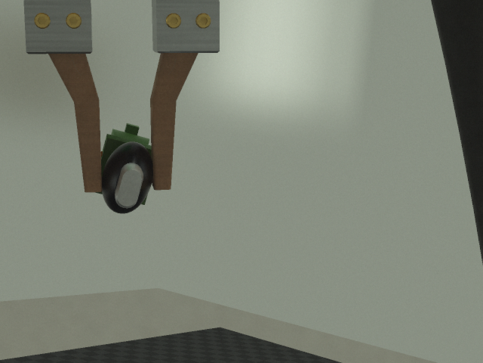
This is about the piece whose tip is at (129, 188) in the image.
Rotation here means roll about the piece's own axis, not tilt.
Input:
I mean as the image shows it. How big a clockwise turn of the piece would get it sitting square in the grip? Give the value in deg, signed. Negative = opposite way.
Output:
-17
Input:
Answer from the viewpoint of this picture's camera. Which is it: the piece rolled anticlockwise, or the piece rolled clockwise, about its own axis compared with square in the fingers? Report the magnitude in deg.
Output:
17° clockwise
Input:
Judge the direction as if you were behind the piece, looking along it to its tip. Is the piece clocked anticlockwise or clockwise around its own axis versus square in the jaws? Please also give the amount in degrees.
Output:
17° anticlockwise
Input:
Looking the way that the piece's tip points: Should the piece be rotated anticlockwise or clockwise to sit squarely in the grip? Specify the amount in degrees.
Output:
17° clockwise
